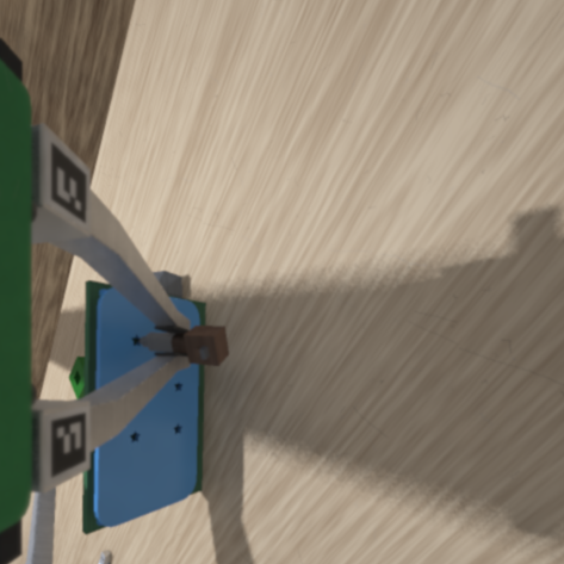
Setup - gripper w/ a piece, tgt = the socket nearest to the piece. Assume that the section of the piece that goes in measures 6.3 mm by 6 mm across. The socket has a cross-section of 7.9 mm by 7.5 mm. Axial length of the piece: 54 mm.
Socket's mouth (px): (136, 340)
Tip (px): (140, 340)
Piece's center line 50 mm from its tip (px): (215, 345)
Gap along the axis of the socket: 2 mm
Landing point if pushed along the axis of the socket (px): (138, 341)
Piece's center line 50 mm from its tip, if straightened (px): (199, 338)
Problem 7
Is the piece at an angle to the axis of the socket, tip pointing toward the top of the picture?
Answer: Yes
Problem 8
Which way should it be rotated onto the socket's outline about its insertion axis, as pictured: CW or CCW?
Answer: CW
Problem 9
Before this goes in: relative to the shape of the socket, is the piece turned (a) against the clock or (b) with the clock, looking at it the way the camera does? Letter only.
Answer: a
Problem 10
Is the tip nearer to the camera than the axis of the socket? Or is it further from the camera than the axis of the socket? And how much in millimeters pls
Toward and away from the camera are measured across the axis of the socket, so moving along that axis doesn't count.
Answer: Further, 1 mm
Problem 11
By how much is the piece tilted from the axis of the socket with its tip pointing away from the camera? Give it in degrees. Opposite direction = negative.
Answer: -15
